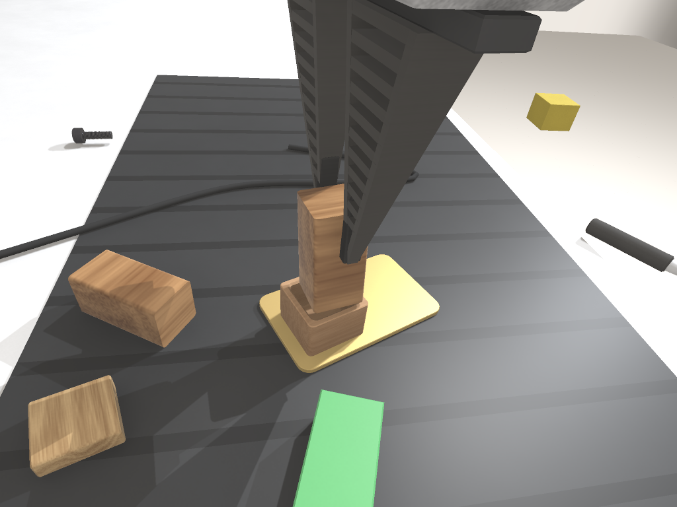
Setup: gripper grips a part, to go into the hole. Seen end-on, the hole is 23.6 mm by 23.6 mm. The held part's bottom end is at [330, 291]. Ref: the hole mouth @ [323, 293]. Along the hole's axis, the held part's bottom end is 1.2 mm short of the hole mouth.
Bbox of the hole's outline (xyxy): [288, 269, 360, 320]
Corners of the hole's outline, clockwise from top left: [288, 285], [332, 269], [360, 301], [314, 320]
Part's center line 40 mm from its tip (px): [332, 214]
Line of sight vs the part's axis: 49°
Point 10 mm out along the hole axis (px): [325, 277]
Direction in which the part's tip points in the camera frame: [-0.04, 0.80, 0.59]
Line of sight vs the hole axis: 45°
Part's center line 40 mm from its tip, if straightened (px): [337, 217]
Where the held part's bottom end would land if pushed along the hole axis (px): [330, 292]
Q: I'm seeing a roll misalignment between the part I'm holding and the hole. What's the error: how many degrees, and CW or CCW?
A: 11° CW
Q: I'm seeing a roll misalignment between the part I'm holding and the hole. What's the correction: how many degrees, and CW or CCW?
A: 11° CCW
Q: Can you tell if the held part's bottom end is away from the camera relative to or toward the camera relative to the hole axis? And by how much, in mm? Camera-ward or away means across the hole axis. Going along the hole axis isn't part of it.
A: Away, 0.7 mm
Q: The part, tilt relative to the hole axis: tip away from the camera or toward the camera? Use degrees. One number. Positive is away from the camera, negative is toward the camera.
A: -3
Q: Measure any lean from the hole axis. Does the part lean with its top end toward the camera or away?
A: away
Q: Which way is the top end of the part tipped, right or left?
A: It's tipped left.
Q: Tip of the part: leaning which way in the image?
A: Right
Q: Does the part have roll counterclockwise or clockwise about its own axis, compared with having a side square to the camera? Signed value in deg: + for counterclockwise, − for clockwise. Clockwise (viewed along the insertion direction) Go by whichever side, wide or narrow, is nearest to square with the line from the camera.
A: 22
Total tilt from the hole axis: 4°
